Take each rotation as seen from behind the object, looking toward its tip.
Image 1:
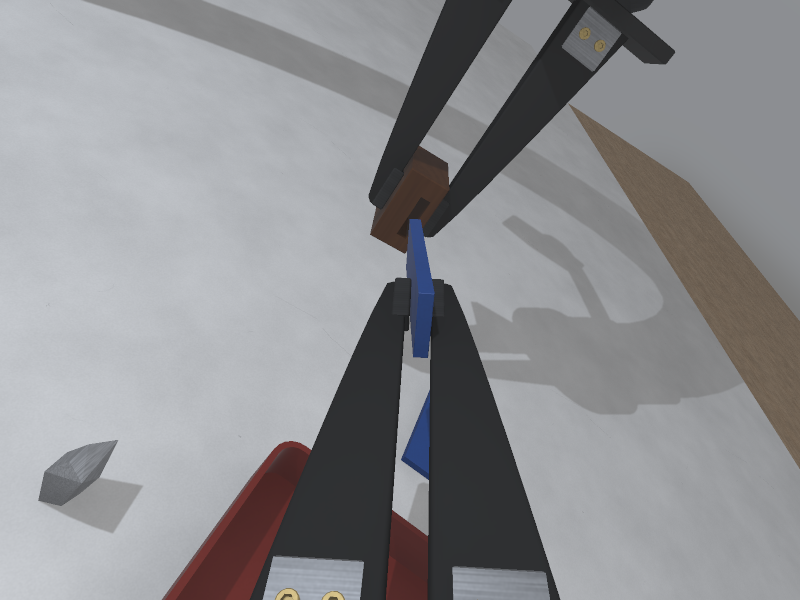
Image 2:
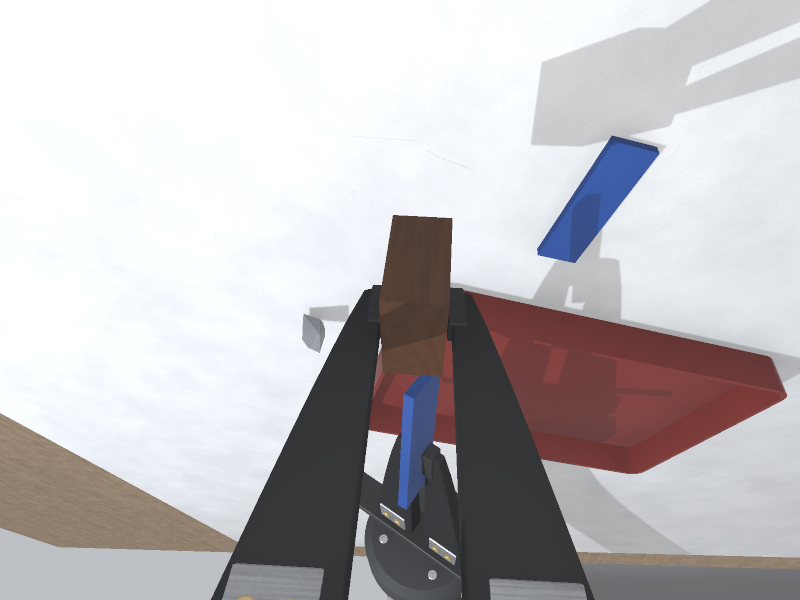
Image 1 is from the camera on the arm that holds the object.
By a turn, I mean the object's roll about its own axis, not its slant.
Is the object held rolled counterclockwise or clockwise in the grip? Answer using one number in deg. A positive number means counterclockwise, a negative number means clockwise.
-2
